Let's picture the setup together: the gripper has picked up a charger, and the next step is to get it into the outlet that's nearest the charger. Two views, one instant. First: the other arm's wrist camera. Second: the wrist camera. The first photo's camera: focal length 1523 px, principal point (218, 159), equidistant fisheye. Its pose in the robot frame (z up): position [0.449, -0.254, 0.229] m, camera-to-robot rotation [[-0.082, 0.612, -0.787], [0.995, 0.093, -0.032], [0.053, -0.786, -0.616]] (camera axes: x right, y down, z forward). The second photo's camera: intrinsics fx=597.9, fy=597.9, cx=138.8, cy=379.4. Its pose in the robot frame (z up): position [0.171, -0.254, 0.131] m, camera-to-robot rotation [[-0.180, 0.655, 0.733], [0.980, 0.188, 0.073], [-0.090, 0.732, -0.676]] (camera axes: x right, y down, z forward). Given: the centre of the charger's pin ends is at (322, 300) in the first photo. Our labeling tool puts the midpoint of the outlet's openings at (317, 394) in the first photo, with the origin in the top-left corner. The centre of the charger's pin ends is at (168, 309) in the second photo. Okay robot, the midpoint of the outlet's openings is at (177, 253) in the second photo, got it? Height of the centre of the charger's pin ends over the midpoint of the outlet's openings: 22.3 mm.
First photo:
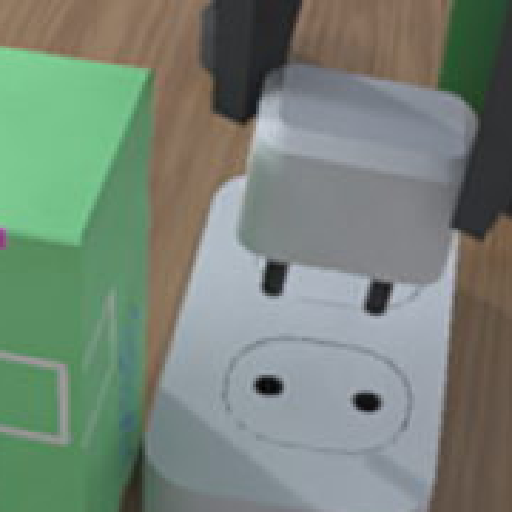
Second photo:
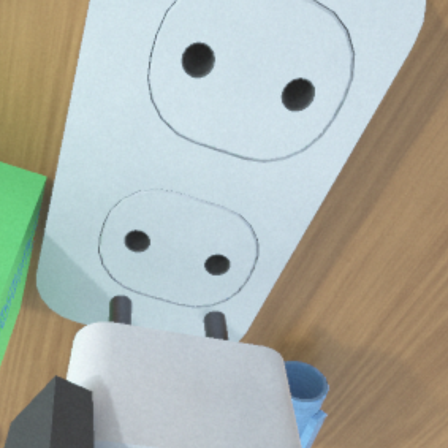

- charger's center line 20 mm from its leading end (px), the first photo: (344, 219)
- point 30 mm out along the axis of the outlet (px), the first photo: (334, 278)
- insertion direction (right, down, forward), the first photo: [-0.05, 0.79, 0.62]
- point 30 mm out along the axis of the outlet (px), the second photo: (170, 345)
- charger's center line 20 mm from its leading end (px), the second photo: (171, 387)
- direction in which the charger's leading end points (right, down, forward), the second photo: [0.00, -0.76, 0.65]
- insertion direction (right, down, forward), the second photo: [0.09, -0.73, 0.68]
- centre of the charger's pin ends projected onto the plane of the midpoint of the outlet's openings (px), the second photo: (174, 243)
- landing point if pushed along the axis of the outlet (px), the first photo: (311, 384)

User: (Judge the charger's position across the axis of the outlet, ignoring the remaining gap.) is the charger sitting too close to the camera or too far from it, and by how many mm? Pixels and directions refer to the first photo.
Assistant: too far from the camera, 2.1 mm

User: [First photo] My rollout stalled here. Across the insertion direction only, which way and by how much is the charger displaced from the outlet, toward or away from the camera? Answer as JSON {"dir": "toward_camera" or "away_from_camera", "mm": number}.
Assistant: {"dir": "away_from_camera", "mm": 2.1}

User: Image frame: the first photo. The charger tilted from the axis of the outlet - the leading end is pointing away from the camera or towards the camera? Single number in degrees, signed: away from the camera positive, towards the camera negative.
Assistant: 1

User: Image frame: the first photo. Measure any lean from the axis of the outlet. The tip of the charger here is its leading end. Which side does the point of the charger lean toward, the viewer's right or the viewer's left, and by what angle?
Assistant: The viewer's left, 5°

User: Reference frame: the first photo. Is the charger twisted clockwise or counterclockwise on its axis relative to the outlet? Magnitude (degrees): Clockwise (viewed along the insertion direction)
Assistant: counterclockwise, 3°

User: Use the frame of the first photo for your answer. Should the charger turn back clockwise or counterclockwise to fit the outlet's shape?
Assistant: clockwise

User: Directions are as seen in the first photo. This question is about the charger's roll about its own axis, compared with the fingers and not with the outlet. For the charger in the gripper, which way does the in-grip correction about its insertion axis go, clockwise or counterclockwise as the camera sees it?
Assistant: clockwise

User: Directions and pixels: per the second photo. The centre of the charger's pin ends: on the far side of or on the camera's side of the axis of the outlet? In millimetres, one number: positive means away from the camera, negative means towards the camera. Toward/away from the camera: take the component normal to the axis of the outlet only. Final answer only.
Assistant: -2.4

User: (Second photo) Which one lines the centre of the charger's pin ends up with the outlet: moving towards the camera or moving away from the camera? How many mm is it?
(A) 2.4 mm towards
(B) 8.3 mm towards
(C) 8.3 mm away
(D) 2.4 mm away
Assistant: D
